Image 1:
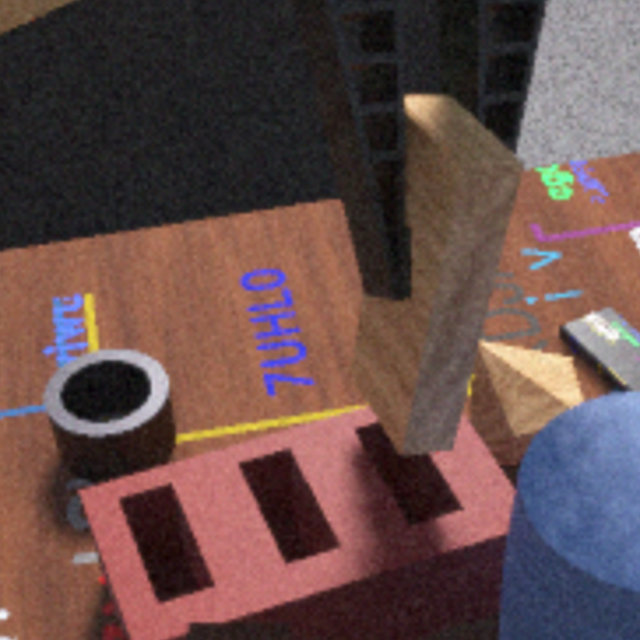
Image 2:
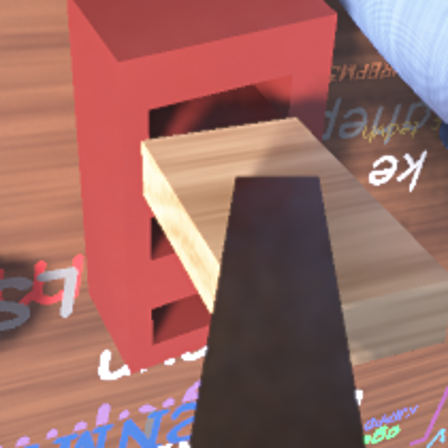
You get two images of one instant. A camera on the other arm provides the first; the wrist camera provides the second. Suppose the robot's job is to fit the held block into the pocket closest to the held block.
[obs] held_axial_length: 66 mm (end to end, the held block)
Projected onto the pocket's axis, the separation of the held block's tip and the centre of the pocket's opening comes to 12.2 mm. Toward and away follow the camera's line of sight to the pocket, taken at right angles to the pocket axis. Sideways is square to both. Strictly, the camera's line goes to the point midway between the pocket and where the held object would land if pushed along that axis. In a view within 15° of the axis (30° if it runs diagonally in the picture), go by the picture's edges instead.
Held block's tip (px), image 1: (399, 413)
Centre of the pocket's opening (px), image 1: (406, 467)
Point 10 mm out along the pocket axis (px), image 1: (409, 437)
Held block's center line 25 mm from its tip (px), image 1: (418, 317)
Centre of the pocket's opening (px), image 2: (222, 116)
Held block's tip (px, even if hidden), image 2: (220, 154)
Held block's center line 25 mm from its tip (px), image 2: (263, 211)
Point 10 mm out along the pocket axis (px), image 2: (242, 141)
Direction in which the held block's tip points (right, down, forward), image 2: [-0.38, -0.43, 0.82]
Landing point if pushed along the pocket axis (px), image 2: (196, 123)
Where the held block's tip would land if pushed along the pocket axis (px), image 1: (396, 450)

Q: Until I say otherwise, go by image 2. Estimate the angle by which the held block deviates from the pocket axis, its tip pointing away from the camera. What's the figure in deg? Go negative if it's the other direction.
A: 12.5

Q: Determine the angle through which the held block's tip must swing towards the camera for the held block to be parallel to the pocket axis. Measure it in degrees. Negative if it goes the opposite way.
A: 12.5

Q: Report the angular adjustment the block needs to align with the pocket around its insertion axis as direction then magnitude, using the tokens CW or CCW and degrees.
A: CCW 2.6

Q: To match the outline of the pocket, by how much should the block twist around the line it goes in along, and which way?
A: Anticlockwise, 2.6°.

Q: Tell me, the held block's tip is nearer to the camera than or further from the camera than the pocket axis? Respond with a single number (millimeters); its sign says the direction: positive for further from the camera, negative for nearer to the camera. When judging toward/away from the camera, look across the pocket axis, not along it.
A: -3.4

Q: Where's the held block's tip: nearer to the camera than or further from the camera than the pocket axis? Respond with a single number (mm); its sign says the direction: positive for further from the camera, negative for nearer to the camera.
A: -3.4

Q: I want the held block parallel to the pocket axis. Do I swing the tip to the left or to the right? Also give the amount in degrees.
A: 0.0°

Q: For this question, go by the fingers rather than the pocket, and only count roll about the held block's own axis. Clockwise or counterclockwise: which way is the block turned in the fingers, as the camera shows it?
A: clockwise

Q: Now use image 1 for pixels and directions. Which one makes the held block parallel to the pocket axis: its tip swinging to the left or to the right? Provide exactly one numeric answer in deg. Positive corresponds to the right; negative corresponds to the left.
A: 6.8

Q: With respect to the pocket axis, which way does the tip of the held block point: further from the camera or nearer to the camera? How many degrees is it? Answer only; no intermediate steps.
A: 10.6° nearer

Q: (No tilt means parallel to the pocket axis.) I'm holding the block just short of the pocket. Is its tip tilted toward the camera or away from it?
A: Toward the camera.
